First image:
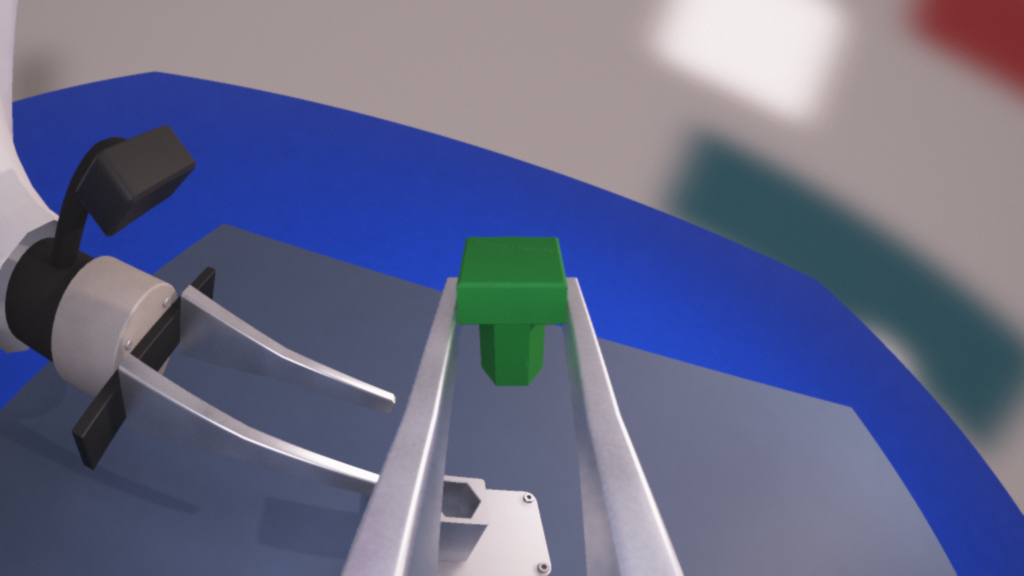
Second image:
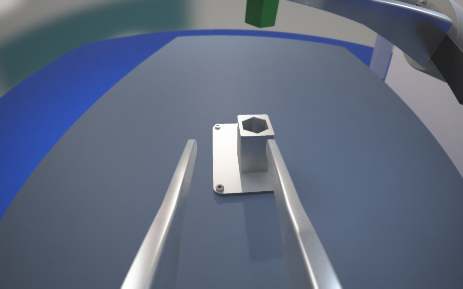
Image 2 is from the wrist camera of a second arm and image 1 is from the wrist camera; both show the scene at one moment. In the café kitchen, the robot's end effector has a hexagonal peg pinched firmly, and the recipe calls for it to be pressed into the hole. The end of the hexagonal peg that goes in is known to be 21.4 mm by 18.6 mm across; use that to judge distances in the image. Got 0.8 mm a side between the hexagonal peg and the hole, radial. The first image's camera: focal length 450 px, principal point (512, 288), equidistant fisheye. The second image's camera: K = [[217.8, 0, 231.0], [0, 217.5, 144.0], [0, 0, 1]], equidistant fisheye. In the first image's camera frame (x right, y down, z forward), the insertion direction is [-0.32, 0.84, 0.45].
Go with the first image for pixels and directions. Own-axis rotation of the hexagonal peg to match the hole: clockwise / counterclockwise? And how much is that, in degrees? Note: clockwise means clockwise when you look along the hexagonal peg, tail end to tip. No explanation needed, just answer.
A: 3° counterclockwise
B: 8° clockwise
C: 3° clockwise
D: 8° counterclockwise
D
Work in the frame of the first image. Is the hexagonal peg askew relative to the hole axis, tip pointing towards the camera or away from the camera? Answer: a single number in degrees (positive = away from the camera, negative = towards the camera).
9
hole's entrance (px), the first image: (456, 498)
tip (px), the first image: (512, 369)
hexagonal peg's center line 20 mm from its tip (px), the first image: (511, 324)
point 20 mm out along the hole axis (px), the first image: (467, 474)
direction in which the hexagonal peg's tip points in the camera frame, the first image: [0.00, 0.84, 0.54]
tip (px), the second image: (259, 21)
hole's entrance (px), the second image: (255, 124)
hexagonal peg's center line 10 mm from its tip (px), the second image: (261, 8)
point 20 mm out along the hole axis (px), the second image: (256, 103)
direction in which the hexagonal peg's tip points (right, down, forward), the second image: [-0.04, 0.51, 0.86]
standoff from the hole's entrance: 81.7 mm
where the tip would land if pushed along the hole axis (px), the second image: (253, 124)
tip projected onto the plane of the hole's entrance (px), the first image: (456, 496)
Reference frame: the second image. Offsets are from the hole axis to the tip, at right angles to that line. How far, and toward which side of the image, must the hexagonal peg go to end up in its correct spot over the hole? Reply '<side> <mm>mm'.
right 1.1mm
